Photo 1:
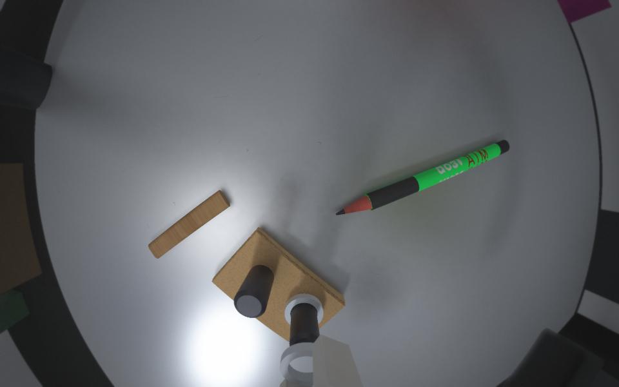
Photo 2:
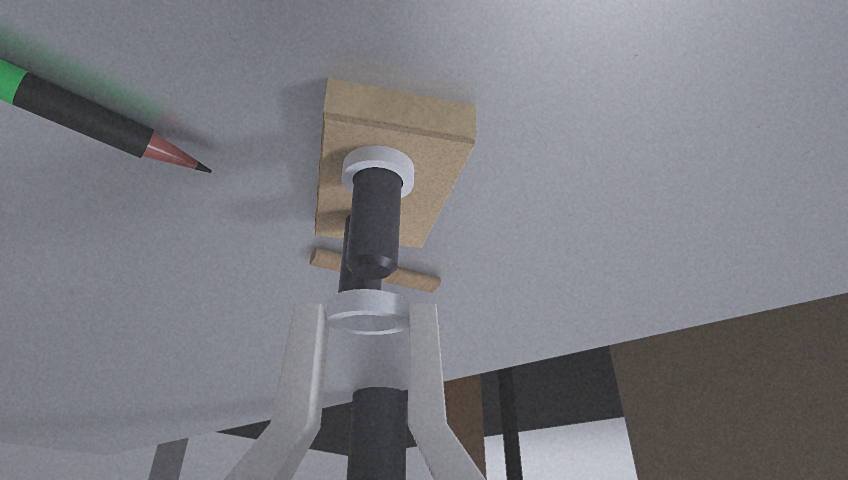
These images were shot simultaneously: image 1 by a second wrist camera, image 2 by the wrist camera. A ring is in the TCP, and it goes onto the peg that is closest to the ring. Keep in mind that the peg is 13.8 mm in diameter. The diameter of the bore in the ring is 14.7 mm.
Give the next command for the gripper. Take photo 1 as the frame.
Swing the ring's tail end 2° to the right, pivoting on its leading end. Shift the ring 0.5 mm to the left and 0.5 mm nearer to the camera. Then push it straight on.
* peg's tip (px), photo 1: [305, 346]
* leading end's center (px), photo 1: [307, 360]
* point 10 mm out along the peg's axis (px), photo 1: [305, 361]
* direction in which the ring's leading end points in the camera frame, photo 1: [0.00, -0.03, 1.00]
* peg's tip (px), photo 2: [371, 271]
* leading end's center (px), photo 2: [369, 303]
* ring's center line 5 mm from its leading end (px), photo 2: [368, 322]
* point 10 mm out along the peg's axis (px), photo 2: [368, 307]
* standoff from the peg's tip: 9.0 mm
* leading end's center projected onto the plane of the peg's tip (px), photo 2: [371, 270]
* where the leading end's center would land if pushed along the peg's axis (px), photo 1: [306, 347]
